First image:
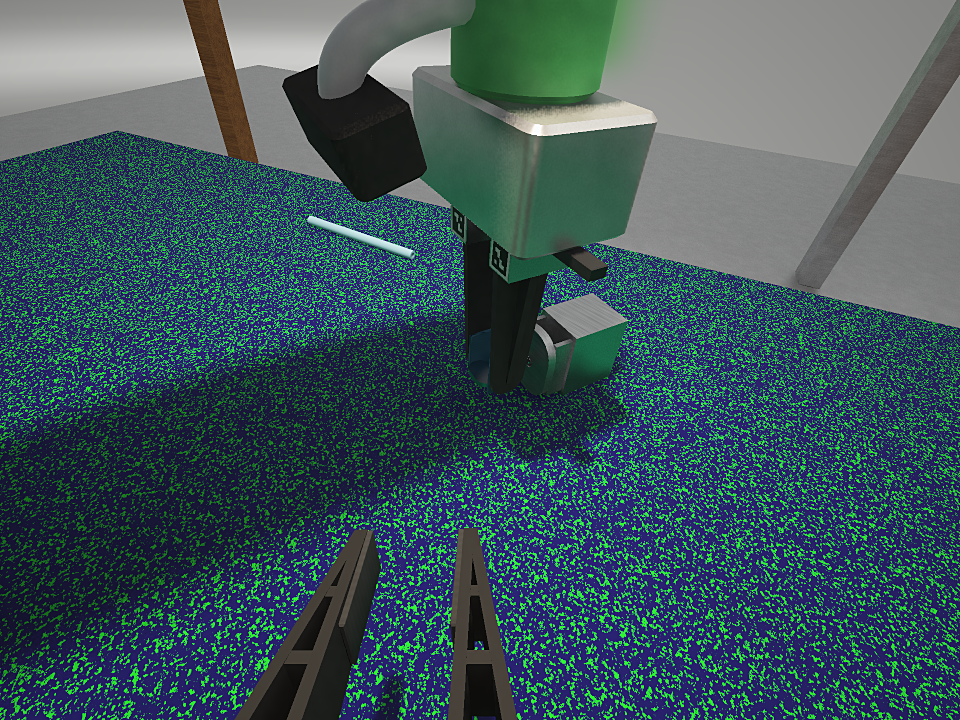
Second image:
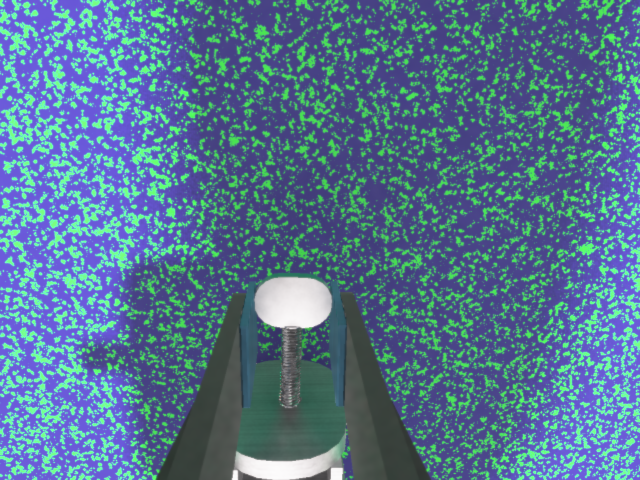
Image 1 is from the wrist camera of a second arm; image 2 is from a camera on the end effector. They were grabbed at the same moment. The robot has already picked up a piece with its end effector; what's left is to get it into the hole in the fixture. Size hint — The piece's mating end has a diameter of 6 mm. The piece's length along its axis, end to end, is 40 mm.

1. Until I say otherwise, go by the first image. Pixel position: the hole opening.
(528, 361)

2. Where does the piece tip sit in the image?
(528, 359)

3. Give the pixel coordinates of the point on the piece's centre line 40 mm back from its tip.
(472, 377)

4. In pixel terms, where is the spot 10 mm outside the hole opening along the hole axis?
(515, 366)

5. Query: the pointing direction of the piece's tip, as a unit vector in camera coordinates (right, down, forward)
[0.88, -0.27, 0.39]

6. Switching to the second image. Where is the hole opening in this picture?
(289, 398)

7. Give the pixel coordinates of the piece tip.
(289, 402)

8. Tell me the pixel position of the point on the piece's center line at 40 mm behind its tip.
(294, 275)

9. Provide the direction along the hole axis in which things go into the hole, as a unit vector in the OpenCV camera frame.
[-0.02, 0.95, 0.30]

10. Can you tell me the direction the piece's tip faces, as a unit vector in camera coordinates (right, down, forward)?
[-0.05, 0.95, 0.30]

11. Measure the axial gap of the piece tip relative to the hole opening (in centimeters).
0.1 cm

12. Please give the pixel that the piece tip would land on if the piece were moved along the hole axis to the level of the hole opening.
(289, 404)

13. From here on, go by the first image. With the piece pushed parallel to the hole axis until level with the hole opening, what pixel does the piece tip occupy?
(529, 358)

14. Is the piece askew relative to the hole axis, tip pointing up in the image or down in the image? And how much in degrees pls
Down, 2 deg

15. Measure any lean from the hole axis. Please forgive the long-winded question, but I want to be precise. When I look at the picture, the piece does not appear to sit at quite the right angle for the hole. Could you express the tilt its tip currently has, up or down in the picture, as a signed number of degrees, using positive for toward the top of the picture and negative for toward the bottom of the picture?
-2°

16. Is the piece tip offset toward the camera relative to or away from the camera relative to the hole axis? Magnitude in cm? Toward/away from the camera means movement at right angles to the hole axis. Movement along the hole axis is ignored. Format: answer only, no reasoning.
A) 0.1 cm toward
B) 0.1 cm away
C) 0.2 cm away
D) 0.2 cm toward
D

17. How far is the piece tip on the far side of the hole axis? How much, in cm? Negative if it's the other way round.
-0.2

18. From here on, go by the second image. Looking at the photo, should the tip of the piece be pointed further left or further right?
It should be pointed further right.

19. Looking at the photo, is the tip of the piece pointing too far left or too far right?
It's pointing too far left.
